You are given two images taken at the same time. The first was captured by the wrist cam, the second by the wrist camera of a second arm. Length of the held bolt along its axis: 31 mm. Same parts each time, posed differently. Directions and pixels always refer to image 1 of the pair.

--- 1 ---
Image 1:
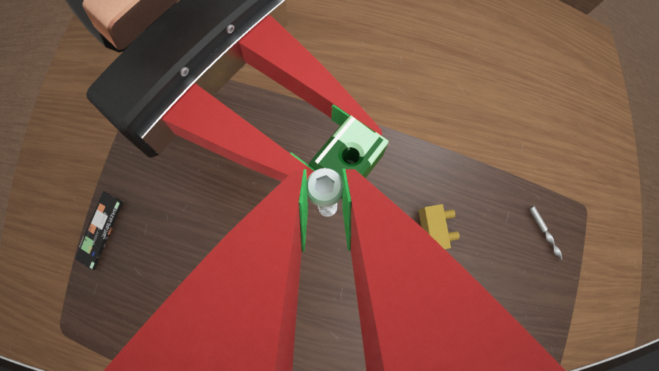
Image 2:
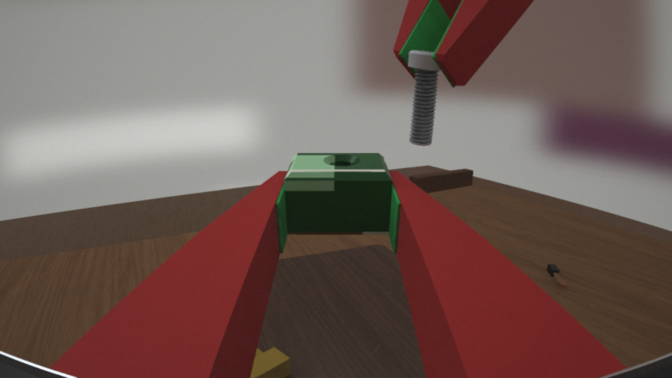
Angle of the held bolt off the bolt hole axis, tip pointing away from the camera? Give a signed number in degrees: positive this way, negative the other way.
0
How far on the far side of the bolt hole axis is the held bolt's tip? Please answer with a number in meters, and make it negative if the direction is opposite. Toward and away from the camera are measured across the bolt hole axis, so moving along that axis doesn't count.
-0.0265
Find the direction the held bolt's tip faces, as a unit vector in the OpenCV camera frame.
[0.03, 0.29, 0.96]

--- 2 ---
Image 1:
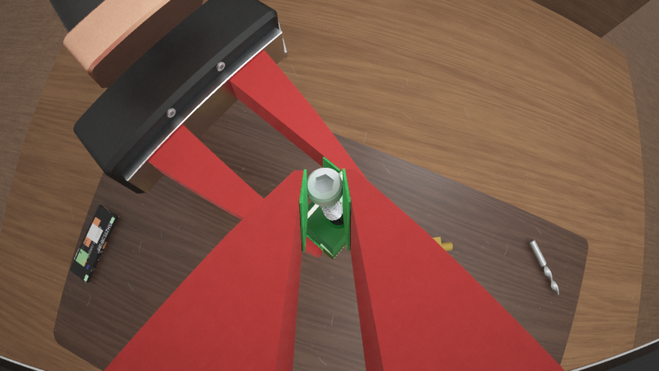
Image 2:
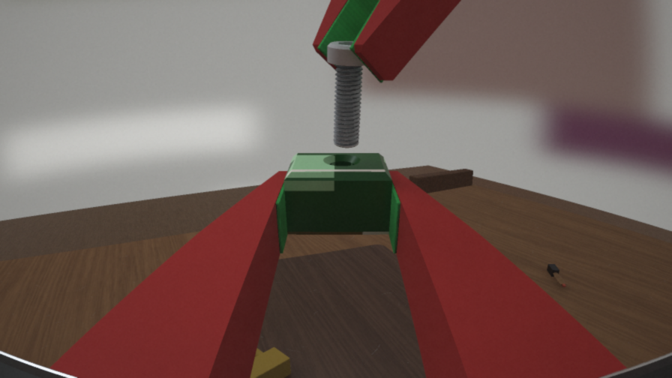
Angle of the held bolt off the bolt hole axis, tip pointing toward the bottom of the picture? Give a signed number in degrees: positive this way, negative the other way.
4
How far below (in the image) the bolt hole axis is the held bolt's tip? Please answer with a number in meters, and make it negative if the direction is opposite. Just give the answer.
-0.0002
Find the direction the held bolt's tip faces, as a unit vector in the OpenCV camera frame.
[0.11, 0.35, 0.93]

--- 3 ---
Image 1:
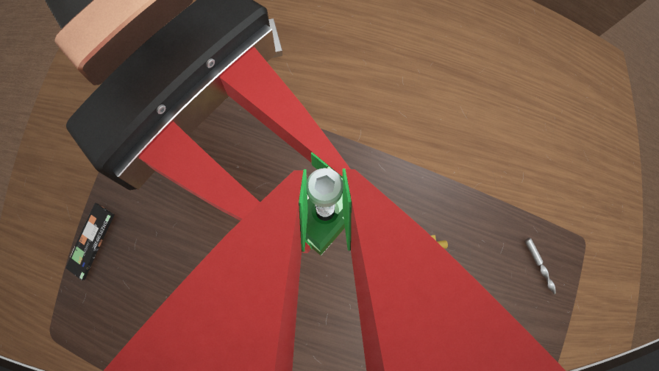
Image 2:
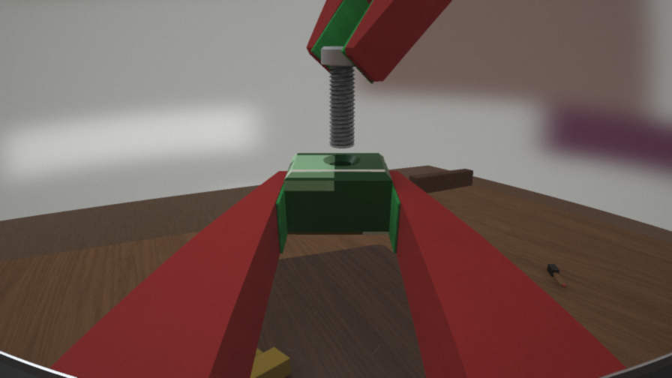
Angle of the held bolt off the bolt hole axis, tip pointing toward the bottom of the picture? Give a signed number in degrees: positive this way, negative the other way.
0
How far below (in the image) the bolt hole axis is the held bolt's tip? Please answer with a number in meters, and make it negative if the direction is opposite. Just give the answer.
0.0000
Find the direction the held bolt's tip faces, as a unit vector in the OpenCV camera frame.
[-0.01, 0.29, 0.96]

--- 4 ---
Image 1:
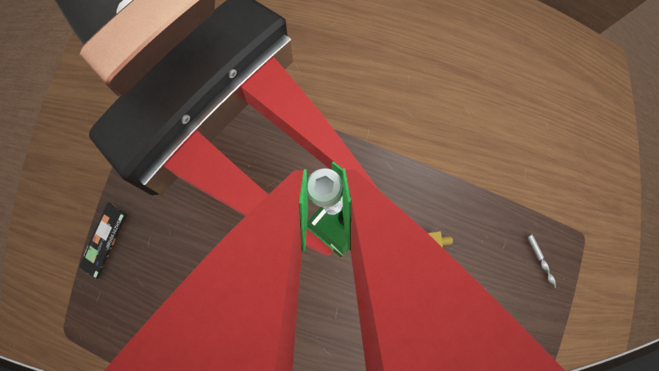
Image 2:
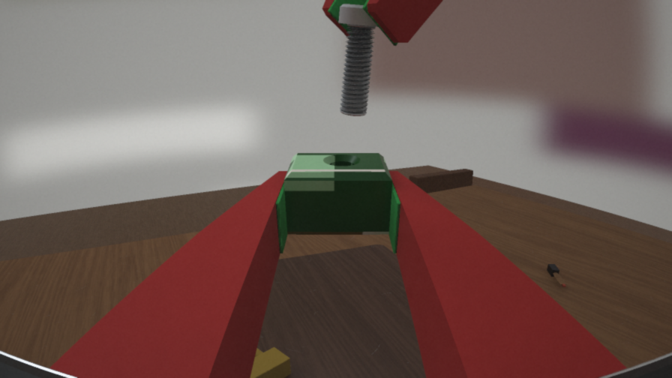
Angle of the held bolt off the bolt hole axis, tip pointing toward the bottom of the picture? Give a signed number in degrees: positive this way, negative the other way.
0
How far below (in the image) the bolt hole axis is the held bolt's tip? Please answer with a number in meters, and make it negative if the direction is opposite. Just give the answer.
-0.0017
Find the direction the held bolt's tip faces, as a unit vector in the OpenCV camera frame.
[0.10, 0.25, 0.96]

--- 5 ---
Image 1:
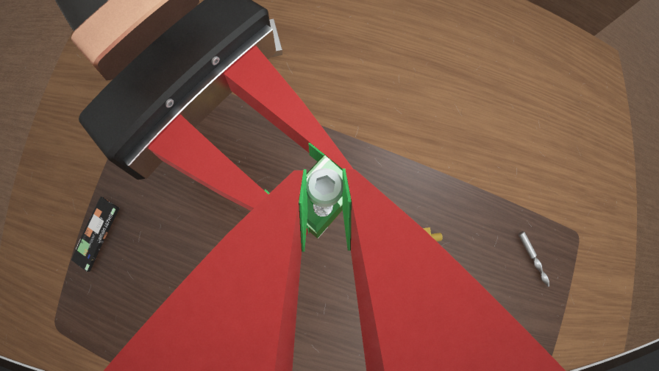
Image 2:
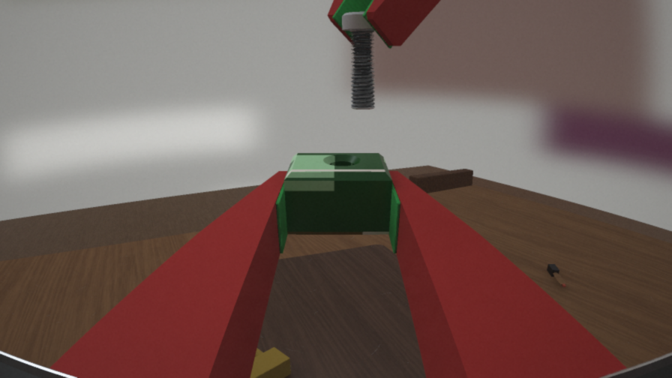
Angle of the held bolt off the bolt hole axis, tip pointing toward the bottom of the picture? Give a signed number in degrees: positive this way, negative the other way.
0
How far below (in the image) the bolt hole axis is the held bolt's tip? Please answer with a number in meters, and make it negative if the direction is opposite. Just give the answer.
0.0097
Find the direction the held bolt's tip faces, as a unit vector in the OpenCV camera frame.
[-0.05, 0.29, 0.96]

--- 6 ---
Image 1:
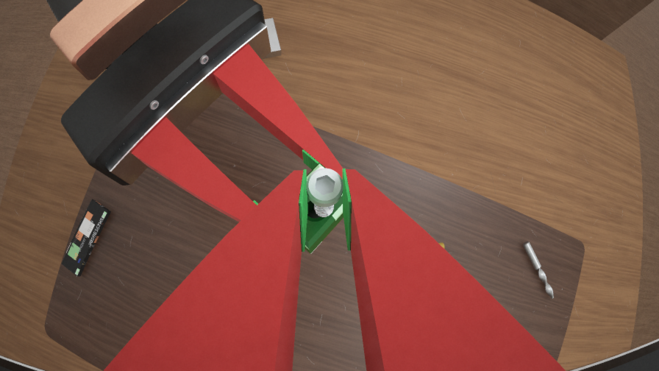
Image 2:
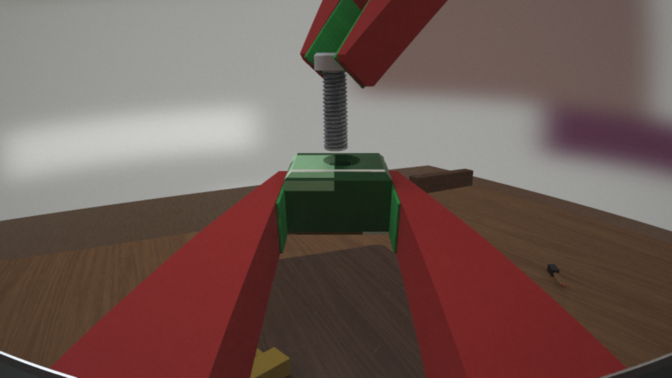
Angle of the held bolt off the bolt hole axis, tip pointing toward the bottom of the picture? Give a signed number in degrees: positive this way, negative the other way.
0
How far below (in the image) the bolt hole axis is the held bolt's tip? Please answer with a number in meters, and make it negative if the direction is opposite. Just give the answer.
0.0008
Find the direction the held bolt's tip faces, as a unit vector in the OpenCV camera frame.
[-0.03, 0.29, 0.96]
